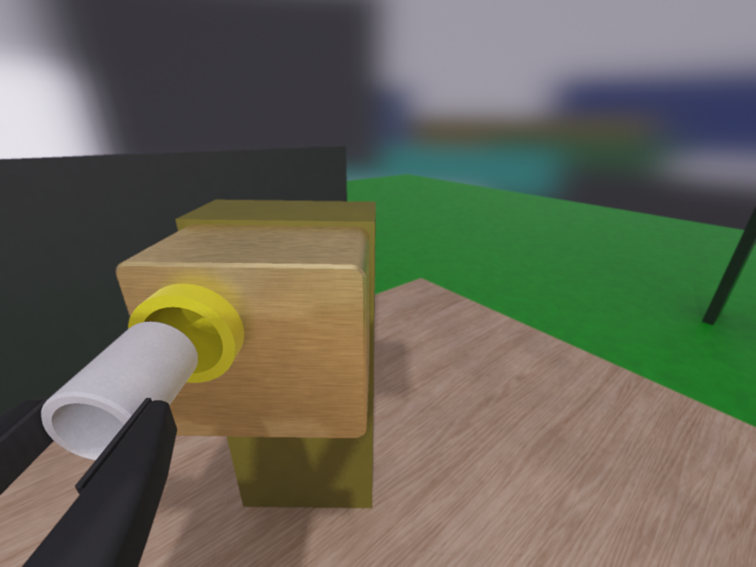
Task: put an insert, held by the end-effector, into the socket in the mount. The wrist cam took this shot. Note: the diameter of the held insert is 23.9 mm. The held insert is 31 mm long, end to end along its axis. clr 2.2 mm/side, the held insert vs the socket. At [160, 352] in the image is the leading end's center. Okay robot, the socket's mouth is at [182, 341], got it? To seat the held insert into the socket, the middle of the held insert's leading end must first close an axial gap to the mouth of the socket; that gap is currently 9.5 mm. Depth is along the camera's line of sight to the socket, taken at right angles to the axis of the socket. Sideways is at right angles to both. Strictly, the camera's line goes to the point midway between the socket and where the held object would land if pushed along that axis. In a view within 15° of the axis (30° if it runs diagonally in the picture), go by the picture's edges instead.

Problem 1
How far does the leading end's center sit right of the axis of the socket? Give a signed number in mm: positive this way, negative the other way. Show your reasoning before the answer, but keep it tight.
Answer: Leading end at [160, 352], socket at [182, 341]
Gap along the axis ≈ 9.5 mm
Pushed straight in, it lands at [175, 336]
Its miss has a component of 8.5 px left
Scale that way ≈ 2.99 px/mm
Offset = 8.5 / 2.99 = 2.8 mm
Answer: -2.8
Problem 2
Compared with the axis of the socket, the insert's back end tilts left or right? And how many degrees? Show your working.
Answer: Leading end at [160, 352]
30 mm back along its center line: [94, 426]
If it were straight, that would be at [93, 424]
The difference has a component of 2.1 px right
At about 4.3 px/mm, that's 2.1 / 4.3 = 0.5 mm
Its back end leans asin(0.5 / 30) = 1° that way, so its leading end points left
Answer: 1° right
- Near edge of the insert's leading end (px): [179, 331]
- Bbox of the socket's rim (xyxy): [141, 307, 222, 373]
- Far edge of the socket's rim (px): [161, 364]
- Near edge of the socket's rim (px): [204, 317]
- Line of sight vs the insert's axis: 47°
